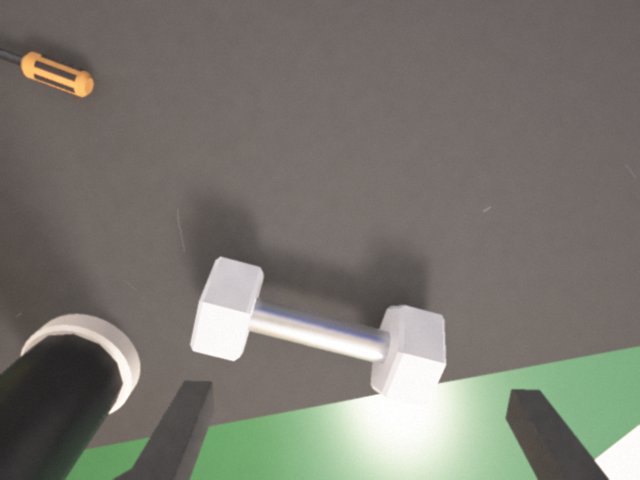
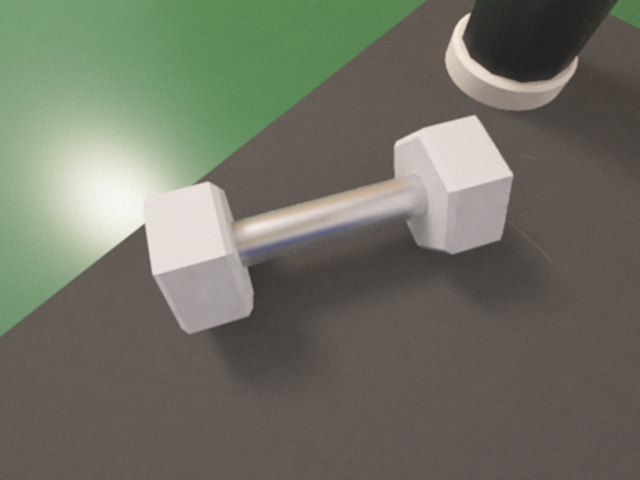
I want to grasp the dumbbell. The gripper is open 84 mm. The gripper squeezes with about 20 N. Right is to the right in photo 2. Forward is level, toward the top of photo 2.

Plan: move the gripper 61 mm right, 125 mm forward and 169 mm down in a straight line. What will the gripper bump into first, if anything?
The dumbbell
